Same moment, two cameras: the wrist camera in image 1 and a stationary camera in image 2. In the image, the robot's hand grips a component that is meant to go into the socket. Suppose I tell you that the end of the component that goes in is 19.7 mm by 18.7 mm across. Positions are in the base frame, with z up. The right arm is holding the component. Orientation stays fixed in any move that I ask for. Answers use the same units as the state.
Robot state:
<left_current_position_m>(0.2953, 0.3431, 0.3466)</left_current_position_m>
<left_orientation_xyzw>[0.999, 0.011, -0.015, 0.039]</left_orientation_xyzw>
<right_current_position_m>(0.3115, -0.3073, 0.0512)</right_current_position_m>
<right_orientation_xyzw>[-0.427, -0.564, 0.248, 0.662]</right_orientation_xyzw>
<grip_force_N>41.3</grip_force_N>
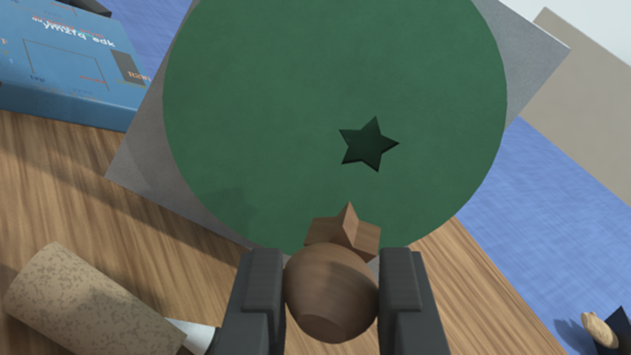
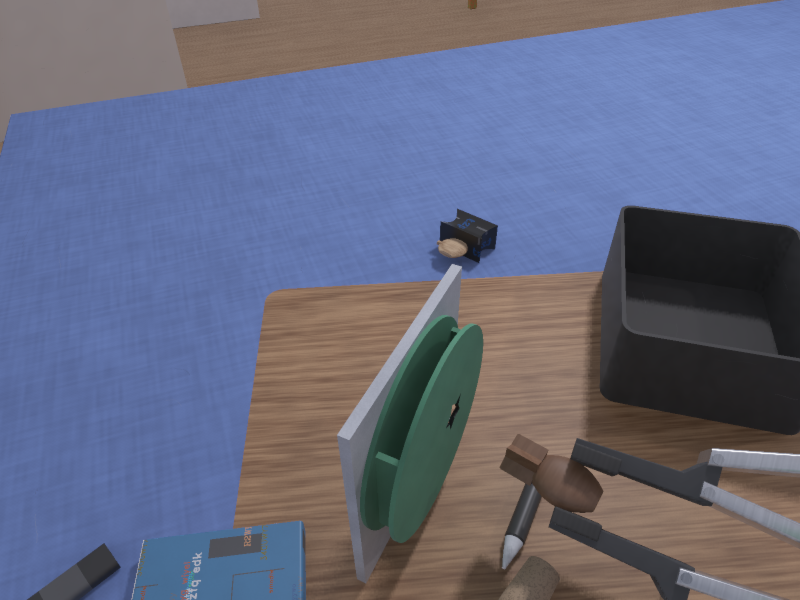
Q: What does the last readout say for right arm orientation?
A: [-0.427, -0.564, 0.248, 0.662]
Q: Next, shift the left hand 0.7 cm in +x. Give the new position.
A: (0.3023, 0.3431, 0.3466)
